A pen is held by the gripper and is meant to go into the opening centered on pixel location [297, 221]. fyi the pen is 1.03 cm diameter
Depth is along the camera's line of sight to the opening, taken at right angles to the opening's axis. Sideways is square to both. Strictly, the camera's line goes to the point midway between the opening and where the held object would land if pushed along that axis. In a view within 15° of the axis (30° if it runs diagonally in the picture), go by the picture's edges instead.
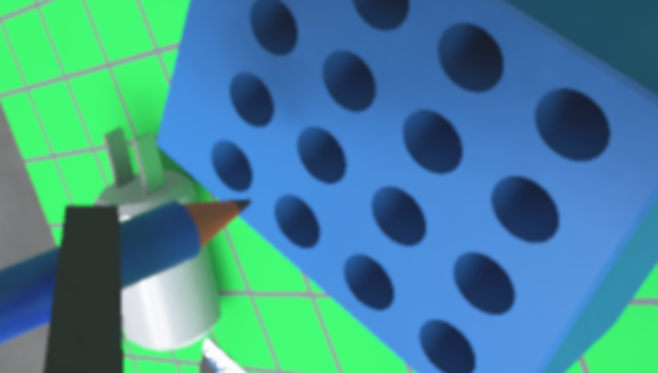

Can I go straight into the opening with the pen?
No. Swing the pen's back end 7° down in the image and 6° towards the camera, pivoting on its leading end. Shift the pen 7 mm down in the image and 10 mm away from the camera. Then guide it straight in.
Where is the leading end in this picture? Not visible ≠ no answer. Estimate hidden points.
[249, 201]
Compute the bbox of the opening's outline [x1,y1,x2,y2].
[274, 194, 320, 248]
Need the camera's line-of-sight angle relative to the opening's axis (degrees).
50°
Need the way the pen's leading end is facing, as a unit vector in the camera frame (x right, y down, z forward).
[0.84, -0.27, 0.47]
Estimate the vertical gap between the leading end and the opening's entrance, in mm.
15 mm
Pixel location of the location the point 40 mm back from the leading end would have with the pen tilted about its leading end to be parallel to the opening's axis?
[70, 309]
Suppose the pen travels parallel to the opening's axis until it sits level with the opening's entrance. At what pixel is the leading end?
[306, 167]
